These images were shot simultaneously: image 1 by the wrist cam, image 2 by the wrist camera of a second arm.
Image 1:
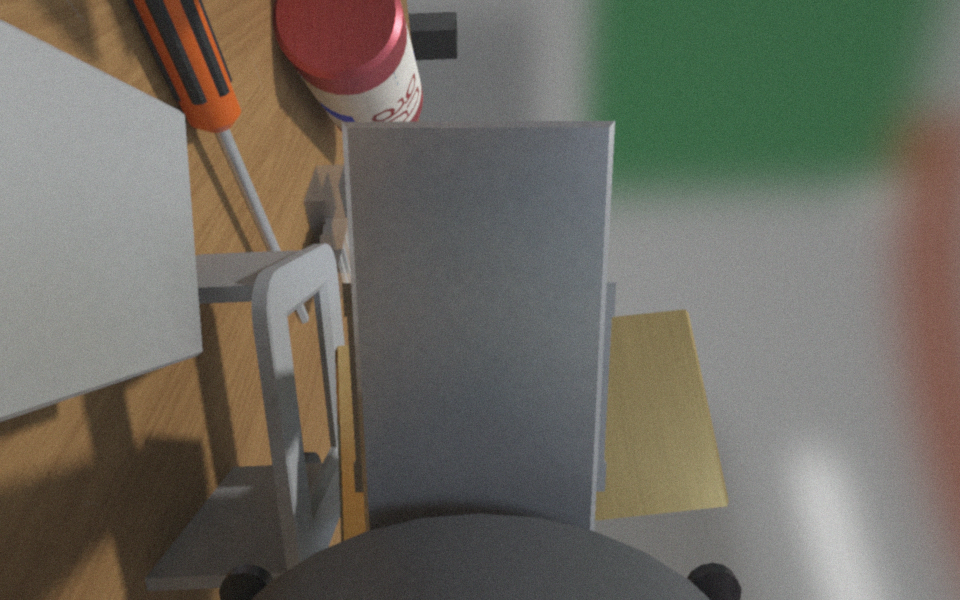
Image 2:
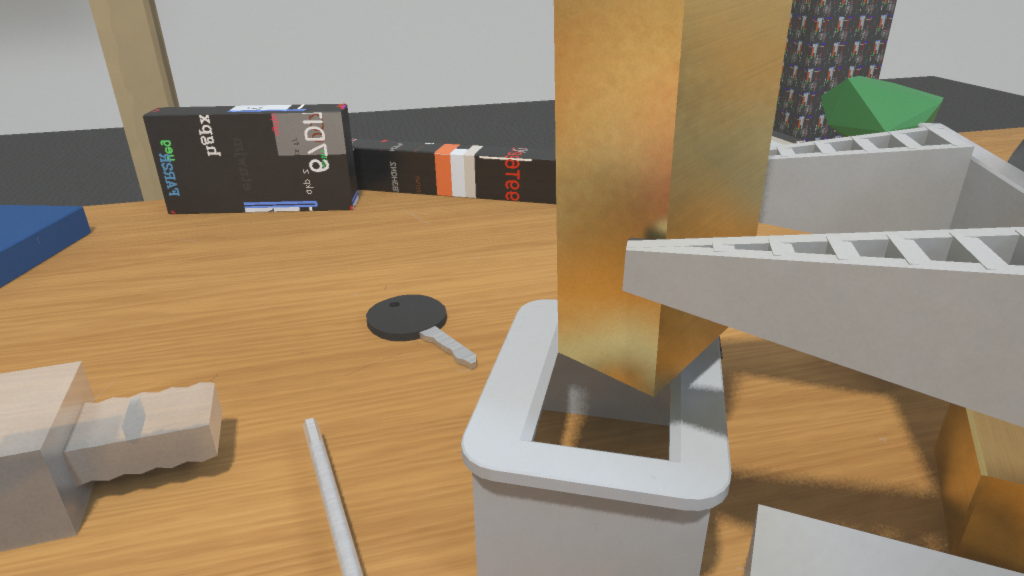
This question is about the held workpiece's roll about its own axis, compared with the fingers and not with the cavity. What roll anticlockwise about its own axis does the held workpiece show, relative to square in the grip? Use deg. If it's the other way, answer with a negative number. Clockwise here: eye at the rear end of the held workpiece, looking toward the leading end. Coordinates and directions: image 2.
-30
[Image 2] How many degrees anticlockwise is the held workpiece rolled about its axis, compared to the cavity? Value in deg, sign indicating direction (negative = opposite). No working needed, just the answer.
-30
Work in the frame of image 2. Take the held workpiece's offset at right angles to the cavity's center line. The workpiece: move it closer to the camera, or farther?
Closer
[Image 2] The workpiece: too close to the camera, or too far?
Too far
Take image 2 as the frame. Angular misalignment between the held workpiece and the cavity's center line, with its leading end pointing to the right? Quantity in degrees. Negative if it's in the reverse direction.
1
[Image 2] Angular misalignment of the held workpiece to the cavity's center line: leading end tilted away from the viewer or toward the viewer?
away
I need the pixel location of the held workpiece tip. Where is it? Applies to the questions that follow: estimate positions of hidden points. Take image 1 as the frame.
(351, 444)
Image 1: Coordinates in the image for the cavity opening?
(320, 392)
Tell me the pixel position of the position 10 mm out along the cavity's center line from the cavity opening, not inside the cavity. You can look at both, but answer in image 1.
(364, 390)
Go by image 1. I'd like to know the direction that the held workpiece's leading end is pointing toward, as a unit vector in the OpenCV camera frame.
[-0.99, 0.10, -0.01]
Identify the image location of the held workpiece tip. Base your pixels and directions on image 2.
(654, 334)
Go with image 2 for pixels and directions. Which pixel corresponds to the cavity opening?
(609, 382)
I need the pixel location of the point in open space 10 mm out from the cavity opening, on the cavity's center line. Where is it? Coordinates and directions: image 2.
(612, 343)
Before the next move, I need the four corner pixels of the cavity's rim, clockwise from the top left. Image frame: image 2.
(563, 328), (672, 339), (670, 454), (531, 435)
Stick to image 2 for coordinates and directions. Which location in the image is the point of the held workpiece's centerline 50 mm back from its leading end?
(671, 111)
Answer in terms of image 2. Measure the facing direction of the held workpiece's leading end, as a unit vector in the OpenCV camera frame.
[0.05, 0.86, 0.50]
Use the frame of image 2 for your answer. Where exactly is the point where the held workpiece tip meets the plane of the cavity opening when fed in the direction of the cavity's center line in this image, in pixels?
(651, 364)
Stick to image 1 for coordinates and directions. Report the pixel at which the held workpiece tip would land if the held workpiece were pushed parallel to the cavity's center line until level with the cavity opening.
(314, 445)
